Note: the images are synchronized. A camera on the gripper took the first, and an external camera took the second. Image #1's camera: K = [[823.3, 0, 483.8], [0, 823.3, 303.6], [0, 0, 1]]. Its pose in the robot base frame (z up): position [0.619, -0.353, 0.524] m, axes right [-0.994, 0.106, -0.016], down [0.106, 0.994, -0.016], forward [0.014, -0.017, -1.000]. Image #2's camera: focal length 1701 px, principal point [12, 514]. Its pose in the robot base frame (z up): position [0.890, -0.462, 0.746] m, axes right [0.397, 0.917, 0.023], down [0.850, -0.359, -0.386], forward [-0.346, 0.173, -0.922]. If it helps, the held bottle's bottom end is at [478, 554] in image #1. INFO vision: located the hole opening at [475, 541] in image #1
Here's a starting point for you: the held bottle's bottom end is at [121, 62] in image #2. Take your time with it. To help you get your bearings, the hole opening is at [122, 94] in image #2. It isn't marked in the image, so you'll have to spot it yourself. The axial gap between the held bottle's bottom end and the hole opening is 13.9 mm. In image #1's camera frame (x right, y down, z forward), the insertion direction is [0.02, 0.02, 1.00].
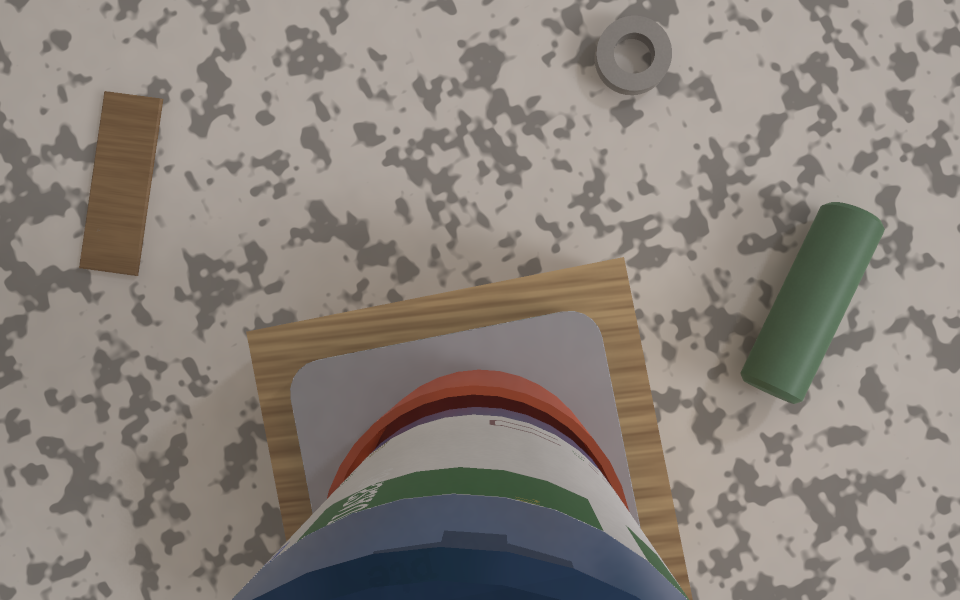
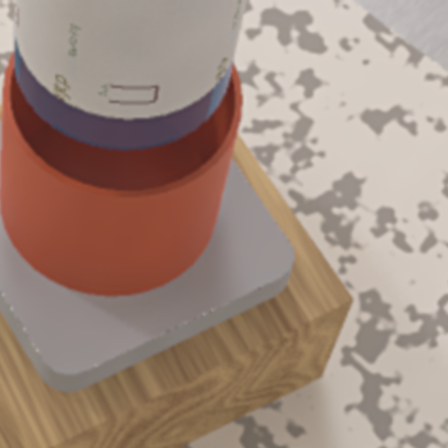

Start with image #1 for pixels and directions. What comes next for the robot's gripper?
It's lined up and straight, so push it straight in.
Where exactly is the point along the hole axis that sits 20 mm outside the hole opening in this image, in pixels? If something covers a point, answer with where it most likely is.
[473, 568]
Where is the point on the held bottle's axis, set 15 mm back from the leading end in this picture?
[476, 576]
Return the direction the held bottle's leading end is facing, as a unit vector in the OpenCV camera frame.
[0.02, 0.02, 1.00]
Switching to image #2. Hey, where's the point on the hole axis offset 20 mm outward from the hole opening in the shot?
[128, 50]
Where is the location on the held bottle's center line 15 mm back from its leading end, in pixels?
[126, 27]
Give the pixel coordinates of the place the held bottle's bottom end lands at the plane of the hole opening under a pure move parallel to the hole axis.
[117, 92]
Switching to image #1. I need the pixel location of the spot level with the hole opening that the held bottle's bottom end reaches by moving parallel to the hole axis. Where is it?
[480, 536]
